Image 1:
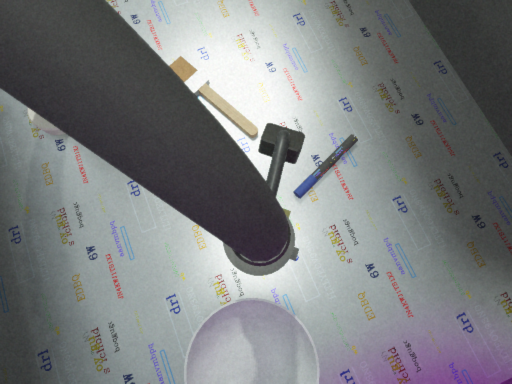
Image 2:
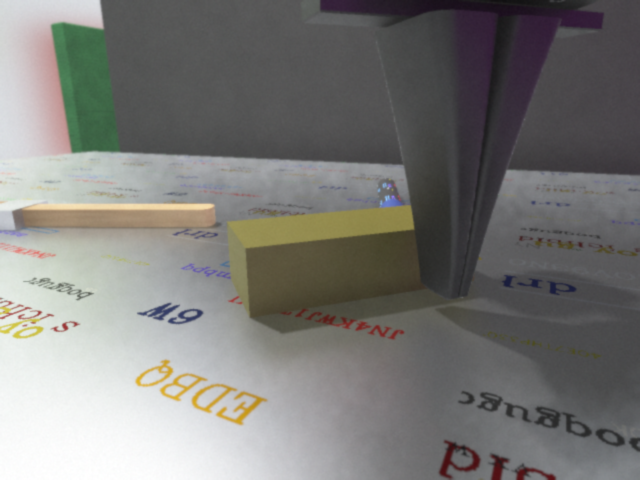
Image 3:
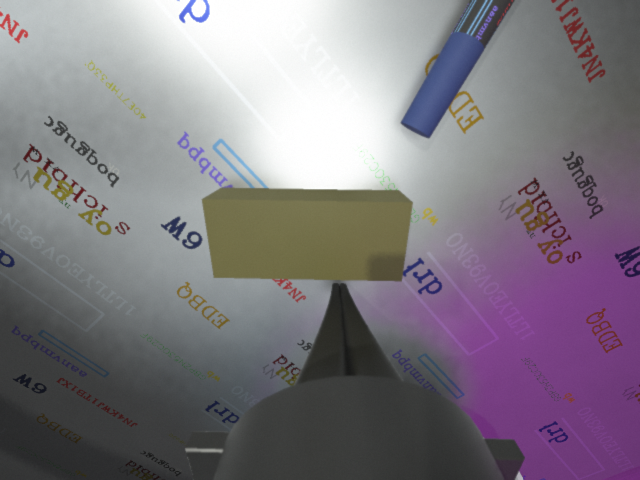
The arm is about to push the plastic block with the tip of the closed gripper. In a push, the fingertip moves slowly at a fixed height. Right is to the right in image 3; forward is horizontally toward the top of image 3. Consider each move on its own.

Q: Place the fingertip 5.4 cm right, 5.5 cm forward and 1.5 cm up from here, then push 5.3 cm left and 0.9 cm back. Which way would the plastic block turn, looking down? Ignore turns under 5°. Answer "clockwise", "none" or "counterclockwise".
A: none

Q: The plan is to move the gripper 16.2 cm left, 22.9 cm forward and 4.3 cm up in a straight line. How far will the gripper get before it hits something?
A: About 1.3 cm

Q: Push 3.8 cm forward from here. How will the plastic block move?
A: It slides, and turns counterclockwise by about 25° (seen from above).

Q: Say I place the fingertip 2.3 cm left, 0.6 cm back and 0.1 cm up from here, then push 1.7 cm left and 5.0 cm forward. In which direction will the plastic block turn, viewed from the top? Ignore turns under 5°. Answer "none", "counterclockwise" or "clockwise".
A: clockwise

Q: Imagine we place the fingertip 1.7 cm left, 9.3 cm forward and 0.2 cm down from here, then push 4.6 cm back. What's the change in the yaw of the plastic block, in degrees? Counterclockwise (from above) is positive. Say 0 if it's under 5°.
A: 0

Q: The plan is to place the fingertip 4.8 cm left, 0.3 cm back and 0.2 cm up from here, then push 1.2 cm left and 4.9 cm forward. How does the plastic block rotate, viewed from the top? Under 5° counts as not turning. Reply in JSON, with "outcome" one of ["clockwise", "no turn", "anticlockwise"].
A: {"outcome": "clockwise"}

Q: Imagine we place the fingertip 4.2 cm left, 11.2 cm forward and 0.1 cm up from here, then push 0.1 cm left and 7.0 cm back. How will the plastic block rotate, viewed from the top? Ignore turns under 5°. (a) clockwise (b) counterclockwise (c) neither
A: b

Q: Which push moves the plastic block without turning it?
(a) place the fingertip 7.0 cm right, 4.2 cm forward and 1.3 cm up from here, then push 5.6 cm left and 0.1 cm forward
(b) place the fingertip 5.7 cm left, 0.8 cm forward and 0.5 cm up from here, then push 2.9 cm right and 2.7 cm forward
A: (a)

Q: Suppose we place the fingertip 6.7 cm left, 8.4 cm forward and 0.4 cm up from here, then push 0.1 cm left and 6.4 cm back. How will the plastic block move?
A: It slides, and turns counterclockwise by about 45° (seen from above).

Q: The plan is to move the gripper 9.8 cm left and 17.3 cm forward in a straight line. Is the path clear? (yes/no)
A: no

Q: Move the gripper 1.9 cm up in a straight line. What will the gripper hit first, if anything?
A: Nothing

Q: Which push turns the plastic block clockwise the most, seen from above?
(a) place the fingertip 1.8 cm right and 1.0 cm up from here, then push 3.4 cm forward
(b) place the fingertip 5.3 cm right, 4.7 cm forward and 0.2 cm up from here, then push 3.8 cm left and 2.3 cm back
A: (b)

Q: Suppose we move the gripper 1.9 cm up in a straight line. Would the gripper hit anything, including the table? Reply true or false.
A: false

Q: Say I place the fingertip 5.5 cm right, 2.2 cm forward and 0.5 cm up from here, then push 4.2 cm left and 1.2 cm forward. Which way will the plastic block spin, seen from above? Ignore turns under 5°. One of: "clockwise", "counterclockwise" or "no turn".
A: no turn
